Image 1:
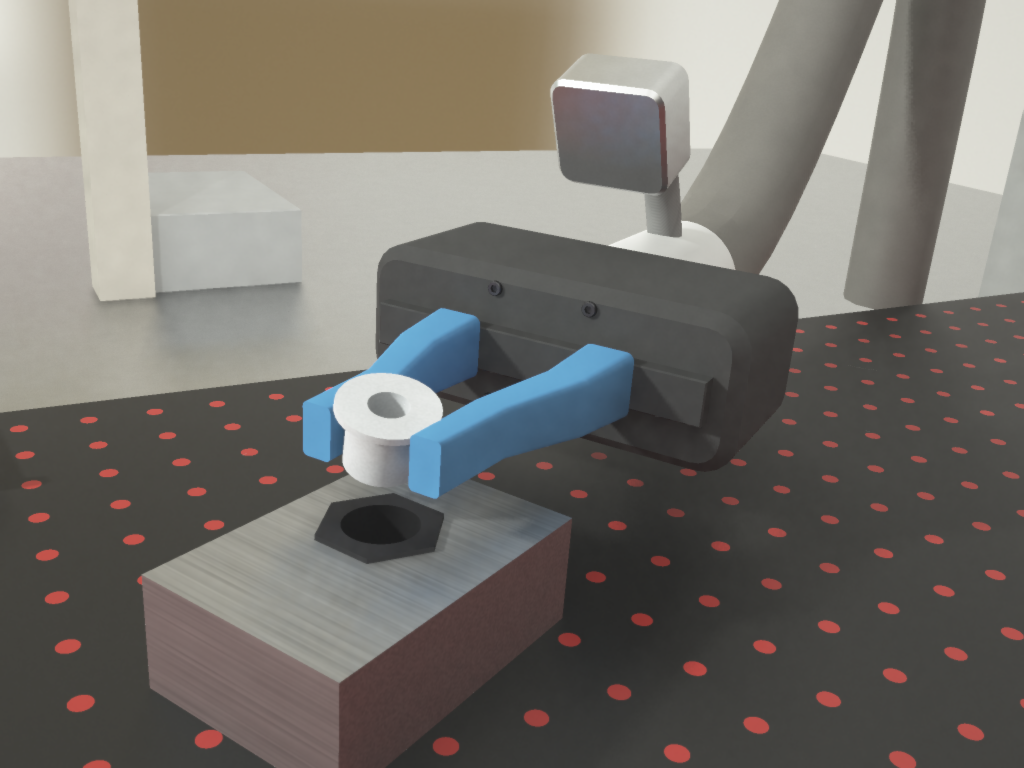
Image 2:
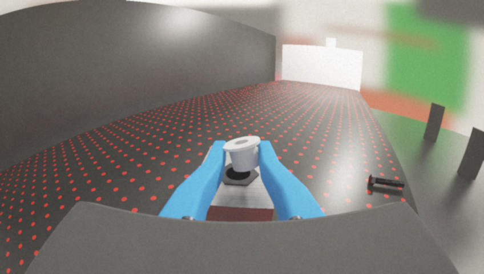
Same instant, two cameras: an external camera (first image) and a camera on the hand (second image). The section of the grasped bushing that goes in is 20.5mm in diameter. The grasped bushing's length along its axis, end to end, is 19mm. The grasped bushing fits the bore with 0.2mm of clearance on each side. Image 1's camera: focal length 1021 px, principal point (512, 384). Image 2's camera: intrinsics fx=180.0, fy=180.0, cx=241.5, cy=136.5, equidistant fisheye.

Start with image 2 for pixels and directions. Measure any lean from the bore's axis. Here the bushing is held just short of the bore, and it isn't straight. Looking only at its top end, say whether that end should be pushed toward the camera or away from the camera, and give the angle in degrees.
Toward the camera, 9°
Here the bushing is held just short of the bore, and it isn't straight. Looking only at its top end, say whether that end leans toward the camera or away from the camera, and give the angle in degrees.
Away from the camera, 9°
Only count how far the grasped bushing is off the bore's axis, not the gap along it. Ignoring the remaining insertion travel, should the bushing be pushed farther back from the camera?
Yes.
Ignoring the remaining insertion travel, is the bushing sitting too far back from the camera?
No.
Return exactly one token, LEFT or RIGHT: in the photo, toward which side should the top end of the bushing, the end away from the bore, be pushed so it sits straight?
RIGHT
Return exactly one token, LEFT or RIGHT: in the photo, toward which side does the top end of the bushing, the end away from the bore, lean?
LEFT
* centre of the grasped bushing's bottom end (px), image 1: (381, 461)
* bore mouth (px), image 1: (381, 523)
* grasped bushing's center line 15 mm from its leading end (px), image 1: (387, 416)
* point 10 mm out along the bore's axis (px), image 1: (381, 489)
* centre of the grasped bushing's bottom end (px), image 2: (246, 165)
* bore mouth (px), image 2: (238, 172)
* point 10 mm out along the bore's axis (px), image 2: (237, 162)
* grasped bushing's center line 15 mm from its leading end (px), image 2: (242, 147)
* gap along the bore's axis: 12.7 mm
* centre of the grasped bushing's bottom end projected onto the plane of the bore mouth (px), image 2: (246, 179)
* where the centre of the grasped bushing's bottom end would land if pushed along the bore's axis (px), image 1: (380, 503)
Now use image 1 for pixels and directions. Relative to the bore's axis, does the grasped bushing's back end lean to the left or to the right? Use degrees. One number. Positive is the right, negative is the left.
5
